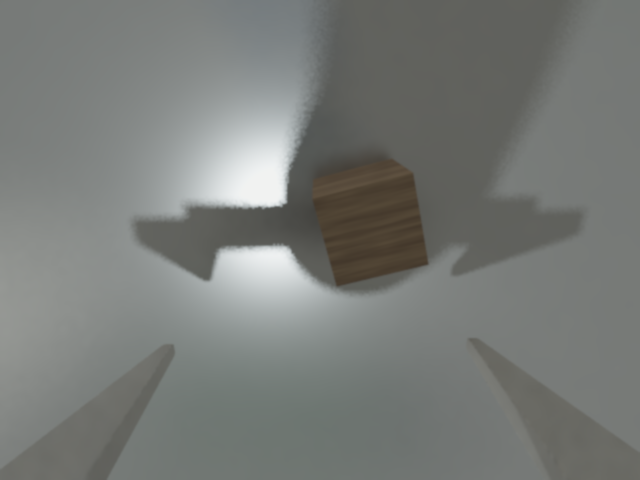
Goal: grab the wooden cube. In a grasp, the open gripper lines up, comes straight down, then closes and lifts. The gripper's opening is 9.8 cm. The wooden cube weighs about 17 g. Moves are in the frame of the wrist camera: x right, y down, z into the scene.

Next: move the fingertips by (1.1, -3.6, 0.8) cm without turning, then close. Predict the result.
It's held firmly, and lifts cleanly.
